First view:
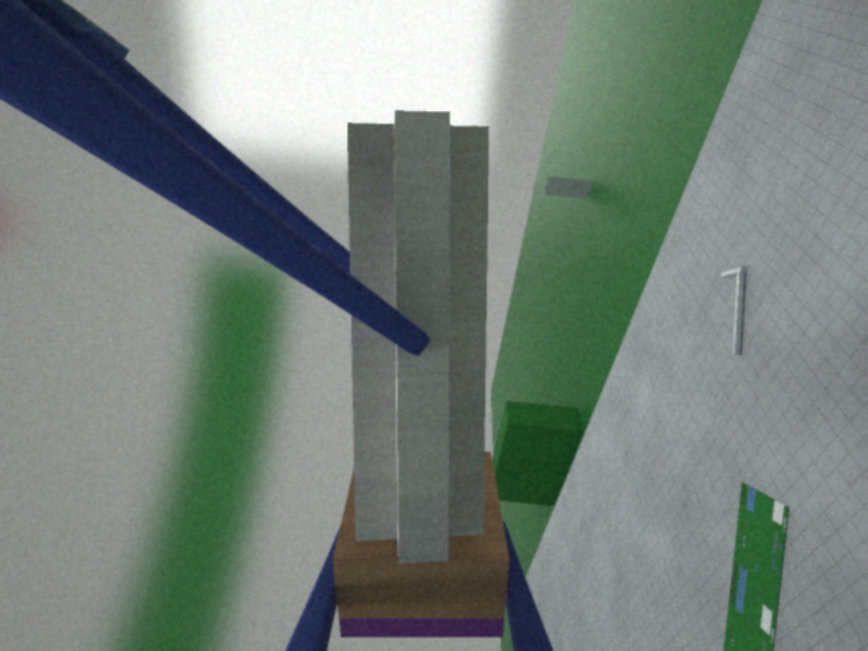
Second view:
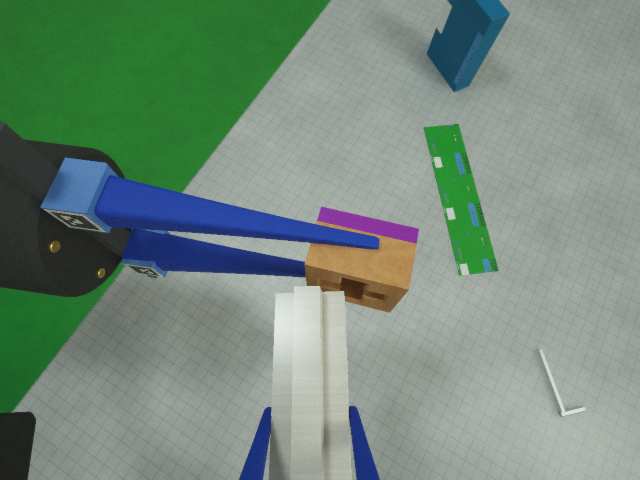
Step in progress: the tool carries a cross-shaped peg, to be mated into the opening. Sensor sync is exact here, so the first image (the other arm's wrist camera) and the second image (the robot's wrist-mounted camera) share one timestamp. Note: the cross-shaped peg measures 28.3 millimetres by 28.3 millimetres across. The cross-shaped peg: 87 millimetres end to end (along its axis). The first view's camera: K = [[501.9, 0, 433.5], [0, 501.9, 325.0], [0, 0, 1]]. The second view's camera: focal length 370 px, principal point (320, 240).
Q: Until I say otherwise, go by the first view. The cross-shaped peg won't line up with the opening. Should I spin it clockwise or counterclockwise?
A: Spin it 6° clockwise.
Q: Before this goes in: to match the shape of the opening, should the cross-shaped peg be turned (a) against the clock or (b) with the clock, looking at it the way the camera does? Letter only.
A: b
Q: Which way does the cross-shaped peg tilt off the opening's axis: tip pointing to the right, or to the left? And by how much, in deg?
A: Left, 1°
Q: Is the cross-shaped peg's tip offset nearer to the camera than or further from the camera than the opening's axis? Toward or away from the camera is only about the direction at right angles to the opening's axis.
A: Nearer
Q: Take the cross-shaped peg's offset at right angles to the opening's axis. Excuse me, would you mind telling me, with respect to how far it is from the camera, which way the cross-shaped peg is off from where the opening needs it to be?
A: Too near the camera
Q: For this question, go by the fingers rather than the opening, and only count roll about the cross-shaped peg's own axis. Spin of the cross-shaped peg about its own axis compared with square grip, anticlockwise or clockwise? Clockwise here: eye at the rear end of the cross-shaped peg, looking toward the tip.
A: Anticlockwise
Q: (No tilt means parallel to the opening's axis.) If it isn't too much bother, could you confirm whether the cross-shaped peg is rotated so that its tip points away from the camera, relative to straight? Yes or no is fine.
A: No
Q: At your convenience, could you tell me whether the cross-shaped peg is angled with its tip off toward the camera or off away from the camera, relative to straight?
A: Toward
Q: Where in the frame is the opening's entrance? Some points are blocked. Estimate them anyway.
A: (422, 497)
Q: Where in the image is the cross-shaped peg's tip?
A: (418, 525)
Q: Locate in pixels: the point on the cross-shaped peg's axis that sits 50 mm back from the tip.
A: (418, 309)
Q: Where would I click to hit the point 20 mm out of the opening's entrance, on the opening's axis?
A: (422, 434)
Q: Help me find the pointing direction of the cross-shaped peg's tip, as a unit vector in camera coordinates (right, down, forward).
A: [0.00, 0.99, 0.13]
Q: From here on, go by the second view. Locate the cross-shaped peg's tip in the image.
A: (311, 295)
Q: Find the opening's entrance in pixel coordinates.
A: (351, 291)
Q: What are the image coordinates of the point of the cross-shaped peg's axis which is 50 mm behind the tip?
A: (311, 427)
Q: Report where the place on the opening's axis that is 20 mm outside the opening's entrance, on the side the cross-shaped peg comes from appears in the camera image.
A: (341, 337)
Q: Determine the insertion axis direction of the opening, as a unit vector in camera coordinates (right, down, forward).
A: [0.25, -0.89, 0.38]
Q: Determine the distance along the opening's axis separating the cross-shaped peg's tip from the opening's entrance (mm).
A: 6.2 mm
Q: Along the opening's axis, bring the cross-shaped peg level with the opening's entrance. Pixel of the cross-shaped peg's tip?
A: (314, 281)
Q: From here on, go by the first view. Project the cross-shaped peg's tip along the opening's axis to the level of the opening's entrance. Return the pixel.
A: (419, 546)
